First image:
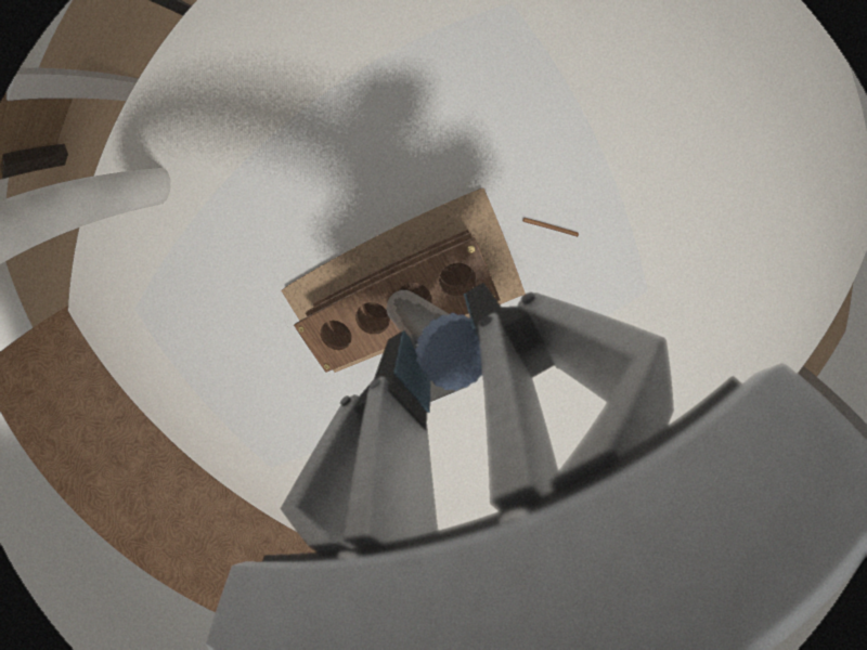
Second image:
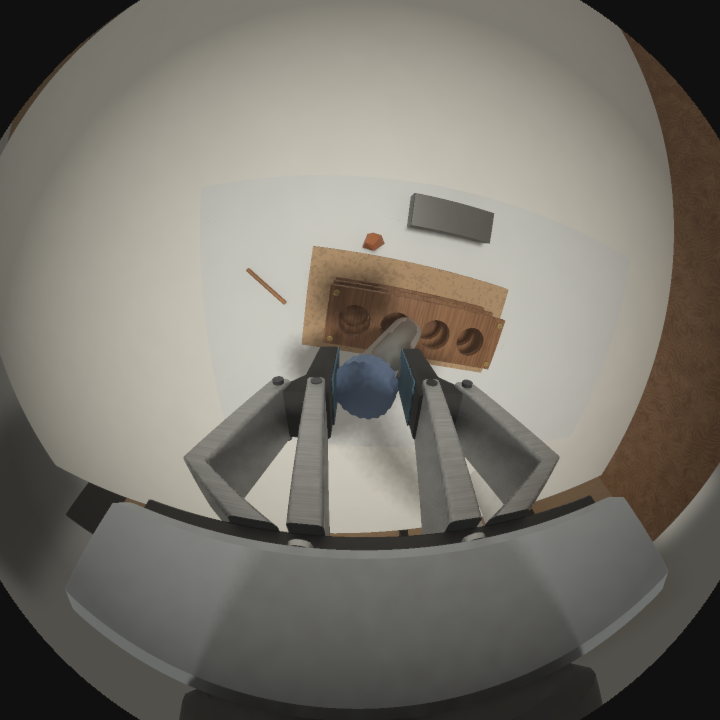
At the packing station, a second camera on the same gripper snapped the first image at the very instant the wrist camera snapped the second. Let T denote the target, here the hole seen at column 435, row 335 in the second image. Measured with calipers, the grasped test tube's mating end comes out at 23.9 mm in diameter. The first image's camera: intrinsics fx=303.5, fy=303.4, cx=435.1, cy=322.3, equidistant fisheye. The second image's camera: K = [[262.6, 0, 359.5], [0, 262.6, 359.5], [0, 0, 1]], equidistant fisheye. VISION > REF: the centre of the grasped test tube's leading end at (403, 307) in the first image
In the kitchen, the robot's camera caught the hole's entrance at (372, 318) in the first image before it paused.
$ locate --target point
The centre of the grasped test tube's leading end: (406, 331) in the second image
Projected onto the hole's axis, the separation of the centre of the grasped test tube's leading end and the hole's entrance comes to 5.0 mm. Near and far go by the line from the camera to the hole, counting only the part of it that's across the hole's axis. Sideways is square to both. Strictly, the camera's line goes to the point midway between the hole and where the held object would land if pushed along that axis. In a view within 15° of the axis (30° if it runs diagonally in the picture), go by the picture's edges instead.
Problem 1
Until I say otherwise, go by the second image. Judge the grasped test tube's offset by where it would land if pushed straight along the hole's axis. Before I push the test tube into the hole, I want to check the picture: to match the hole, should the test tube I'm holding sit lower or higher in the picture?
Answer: lower
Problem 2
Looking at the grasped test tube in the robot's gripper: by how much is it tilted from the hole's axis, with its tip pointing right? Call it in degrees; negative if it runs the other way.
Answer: 21
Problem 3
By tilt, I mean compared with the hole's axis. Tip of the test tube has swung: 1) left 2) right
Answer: 2
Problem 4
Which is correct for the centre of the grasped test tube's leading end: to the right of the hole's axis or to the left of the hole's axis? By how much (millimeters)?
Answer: left, 25.7 mm
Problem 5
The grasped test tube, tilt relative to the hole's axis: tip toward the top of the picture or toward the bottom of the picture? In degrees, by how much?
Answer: down, 2 deg
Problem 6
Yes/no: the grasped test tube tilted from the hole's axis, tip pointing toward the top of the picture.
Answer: no
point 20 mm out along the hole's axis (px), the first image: (367, 331)
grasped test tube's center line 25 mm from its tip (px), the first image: (412, 314)
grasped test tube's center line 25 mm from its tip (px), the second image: (399, 341)
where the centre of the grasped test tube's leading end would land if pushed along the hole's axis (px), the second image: (405, 329)
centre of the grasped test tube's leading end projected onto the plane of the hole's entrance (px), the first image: (403, 304)
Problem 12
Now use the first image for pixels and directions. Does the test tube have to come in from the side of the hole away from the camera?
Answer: No
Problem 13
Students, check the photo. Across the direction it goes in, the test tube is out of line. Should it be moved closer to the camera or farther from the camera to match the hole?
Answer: Farther
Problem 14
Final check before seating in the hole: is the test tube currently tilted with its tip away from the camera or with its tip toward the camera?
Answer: It is tilted with its tip 17° away from the camera.
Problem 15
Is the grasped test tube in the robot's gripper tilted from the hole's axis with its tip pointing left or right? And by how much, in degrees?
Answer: left, 13 deg
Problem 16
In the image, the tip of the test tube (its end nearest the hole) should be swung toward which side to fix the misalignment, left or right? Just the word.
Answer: right
